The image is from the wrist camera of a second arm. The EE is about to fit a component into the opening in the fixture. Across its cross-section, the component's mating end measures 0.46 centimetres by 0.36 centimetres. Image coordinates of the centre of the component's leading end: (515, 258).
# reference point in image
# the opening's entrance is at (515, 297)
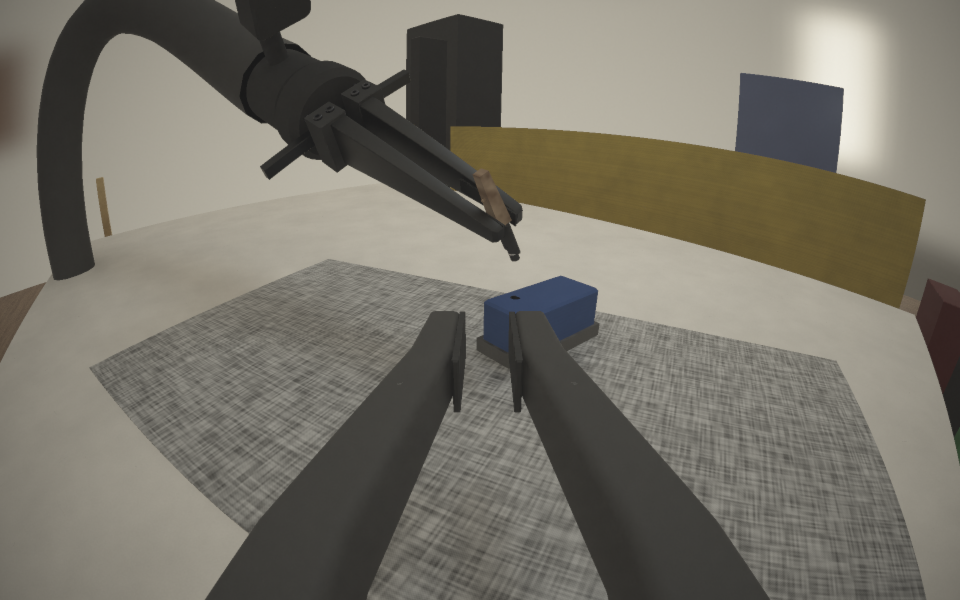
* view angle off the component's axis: 52 degrees
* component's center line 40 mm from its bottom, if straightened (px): (519, 172)
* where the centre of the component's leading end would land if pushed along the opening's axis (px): (512, 311)
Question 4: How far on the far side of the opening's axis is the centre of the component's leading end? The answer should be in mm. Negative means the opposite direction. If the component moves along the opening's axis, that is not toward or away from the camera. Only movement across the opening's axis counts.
-17.9
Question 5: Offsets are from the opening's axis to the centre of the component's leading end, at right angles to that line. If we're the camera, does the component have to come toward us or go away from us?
away from us
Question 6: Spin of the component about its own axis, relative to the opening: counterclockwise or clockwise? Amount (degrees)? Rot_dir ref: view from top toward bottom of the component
Hard to tell from this view: probably between 42 degrees clockwise and 5 degrees counterclockwise. I'd look again from closer, or from another side.
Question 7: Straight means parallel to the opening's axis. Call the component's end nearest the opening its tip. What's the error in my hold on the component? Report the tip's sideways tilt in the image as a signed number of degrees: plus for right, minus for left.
19°
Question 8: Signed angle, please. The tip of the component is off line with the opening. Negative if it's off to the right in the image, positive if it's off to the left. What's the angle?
-19°
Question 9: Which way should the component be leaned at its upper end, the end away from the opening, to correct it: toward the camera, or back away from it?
Back away from it
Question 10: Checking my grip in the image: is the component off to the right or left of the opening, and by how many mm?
Left, 0.9 mm
